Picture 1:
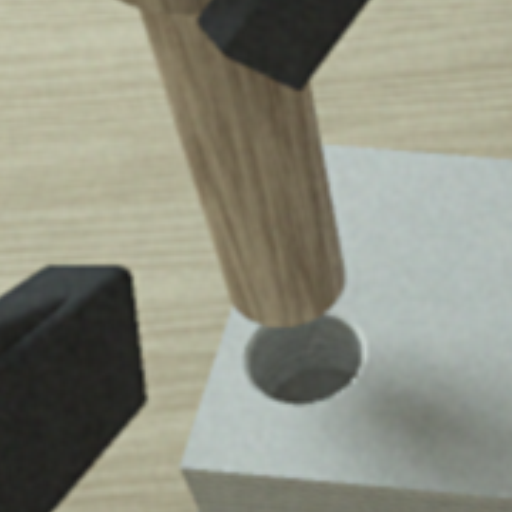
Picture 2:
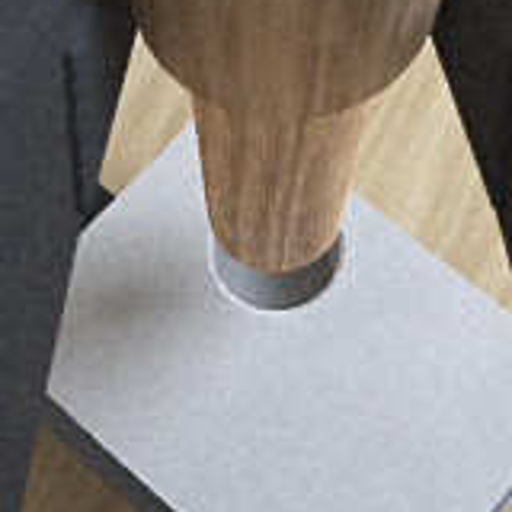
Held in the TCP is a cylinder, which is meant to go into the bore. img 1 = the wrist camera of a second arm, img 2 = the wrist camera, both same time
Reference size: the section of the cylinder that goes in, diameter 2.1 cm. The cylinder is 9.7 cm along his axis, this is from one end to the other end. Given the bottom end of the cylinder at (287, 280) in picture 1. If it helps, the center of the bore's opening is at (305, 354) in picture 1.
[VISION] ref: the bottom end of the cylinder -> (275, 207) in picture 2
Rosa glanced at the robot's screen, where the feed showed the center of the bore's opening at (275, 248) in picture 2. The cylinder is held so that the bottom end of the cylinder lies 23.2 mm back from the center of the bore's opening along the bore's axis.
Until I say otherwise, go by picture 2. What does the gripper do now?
It's lined up and straight, so push it straight in.
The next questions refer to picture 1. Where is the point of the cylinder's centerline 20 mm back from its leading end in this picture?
(268, 204)
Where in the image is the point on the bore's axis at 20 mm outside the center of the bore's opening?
(289, 290)
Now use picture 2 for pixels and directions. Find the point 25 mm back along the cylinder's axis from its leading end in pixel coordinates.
(277, 149)
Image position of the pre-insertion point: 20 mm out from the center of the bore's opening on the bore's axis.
(277, 213)
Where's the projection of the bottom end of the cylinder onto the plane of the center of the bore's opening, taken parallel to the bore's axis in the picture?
(273, 248)
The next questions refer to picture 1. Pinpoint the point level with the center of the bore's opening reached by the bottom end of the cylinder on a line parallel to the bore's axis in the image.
(305, 356)
